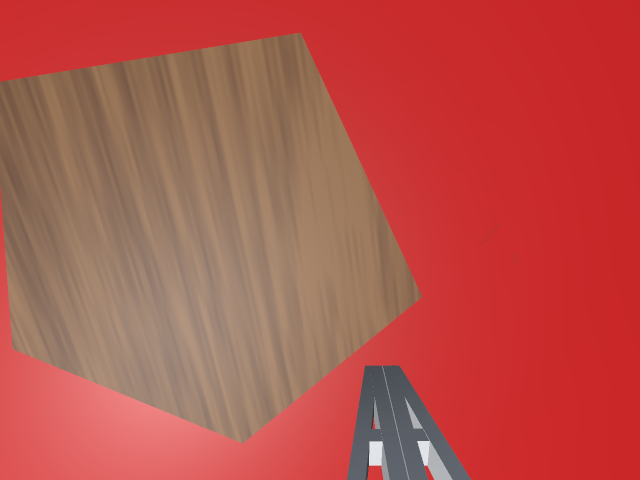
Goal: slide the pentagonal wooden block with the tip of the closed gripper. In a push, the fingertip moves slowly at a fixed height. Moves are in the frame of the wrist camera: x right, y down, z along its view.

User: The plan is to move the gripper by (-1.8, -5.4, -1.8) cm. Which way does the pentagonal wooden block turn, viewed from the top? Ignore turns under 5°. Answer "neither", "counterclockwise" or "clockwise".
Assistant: counterclockwise

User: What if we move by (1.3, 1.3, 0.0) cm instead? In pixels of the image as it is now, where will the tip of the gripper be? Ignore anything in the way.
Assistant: (429, 423)
